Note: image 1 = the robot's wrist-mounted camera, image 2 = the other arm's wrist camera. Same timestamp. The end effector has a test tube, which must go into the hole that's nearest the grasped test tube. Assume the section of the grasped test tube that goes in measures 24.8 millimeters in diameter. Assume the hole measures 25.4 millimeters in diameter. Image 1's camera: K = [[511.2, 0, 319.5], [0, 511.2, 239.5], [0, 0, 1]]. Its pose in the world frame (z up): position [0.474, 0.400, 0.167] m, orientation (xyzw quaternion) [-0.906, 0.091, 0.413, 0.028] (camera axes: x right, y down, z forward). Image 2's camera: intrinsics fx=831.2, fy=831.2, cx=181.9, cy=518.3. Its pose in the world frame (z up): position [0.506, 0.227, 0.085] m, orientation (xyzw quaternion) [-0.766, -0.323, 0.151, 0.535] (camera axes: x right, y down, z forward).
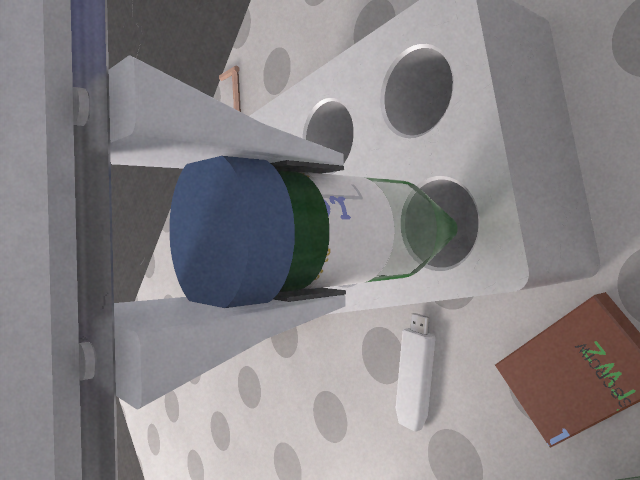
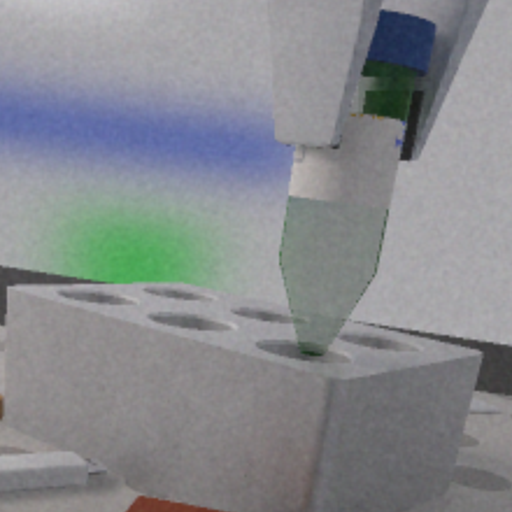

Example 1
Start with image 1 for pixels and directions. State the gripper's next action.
Move the test tube 1.4 mm toward the top of the picture and 3.8 mm further from the camera. Then slide it straight in.
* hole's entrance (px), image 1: [437, 223]
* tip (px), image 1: [448, 228]
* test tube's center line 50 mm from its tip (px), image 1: [312, 230]
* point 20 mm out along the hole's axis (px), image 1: [391, 223]
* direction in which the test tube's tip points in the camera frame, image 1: [0.75, -0.02, 0.66]
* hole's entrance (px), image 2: [305, 350]
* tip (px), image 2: [312, 353]
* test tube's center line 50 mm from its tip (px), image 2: [348, 146]
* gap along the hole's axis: 0.2 mm
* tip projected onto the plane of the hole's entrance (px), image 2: [311, 354]
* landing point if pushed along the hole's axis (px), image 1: [448, 228]
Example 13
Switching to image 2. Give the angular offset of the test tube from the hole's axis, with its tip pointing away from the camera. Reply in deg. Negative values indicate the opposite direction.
0
